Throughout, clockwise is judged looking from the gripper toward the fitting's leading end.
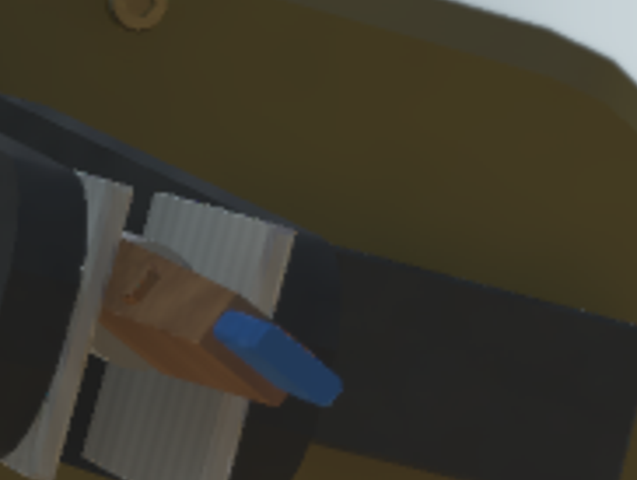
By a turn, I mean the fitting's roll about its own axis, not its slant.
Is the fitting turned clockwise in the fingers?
no

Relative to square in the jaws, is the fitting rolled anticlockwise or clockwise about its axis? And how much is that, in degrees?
anticlockwise, 24°
